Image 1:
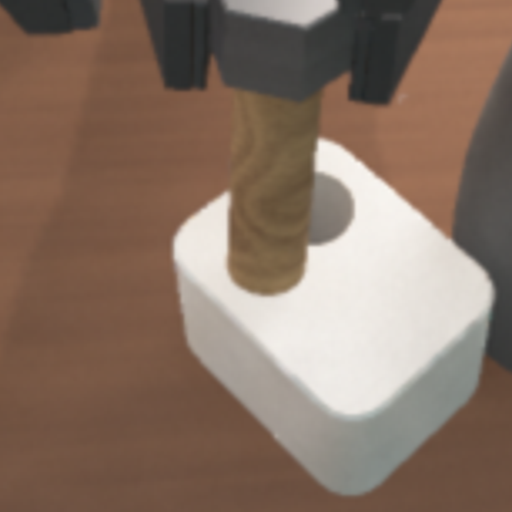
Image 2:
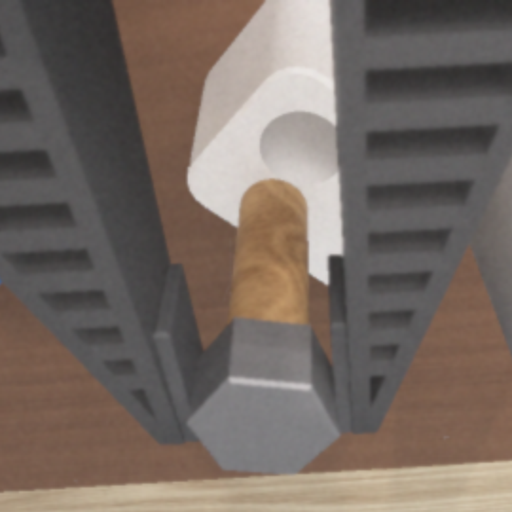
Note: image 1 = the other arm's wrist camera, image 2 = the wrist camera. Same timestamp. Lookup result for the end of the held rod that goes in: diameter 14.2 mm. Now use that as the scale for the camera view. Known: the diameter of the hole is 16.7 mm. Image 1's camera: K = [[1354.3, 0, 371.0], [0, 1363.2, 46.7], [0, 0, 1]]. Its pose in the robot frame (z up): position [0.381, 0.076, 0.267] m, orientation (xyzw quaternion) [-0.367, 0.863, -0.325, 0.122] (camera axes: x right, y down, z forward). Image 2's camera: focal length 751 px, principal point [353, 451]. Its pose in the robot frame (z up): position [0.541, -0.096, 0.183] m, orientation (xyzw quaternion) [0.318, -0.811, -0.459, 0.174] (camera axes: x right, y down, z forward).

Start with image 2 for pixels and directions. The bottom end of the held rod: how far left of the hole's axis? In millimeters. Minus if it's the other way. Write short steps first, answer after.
Tip at [274, 210], hole at [302, 150]
Gap along the axis ≈ 1.5 mm
Pushed straight in, it lands at [274, 205]
Its miss has a component of 23.5 px left
Scale that way ≈ 5.0 px/mm
Offset = 23.5 / 5.0 = 4.7 mm
Answer: +4.7
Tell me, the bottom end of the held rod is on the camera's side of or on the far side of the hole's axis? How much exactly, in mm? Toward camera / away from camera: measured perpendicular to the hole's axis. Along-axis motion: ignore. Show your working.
Image 2: tip at [274, 210], hole at [302, 150]
Image 1: tip at [266, 265], hole at [310, 207]
Let g be the gap along the axis, d the offset away from image 2's camera, and s the offset to the right in image 2
s ≈ -4.7 mm
In image 2 it looks 12.2 mm out along the axis: 0.6 g + 0.8 d + 0.02 s = 12.2
In image 1 it looks -9.9 mm out along the axis: 0.56 g - 0.81 d - 0.19 s = -9.9
Solving: g = 1.4 mm, d = 14.3 mm
Answer: far side, 14.3 mm
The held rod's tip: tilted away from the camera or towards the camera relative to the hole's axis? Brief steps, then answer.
If it were straight, the held rod would be seen about 41° from end-on
It's seen about 31° from end-on
Its back end leans 41 - 31 = 10° towards the camera, so its tip points away from the camera
Answer: away
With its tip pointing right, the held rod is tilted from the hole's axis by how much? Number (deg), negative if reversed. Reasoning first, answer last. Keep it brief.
Tip at [274, 210]
50 mm back along its center line: [266, 373]
If it were straight, that would be at [255, 408]
The difference has a component of 9.0 px right
At about 5.96 px/mm, that's 9.0 / 5.96 = 1.5 mm
Its back end leans asin(1.5 / 50) = 2° that way, so its tip points left
Answer: -2
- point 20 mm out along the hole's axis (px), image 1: [309, 142]
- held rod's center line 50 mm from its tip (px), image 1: [280, 46]
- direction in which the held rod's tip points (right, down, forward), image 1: [-0.09, 0.77, 0.63]
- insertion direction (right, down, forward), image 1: [-0.03, 0.65, 0.76]
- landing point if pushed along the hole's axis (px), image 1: [266, 269]
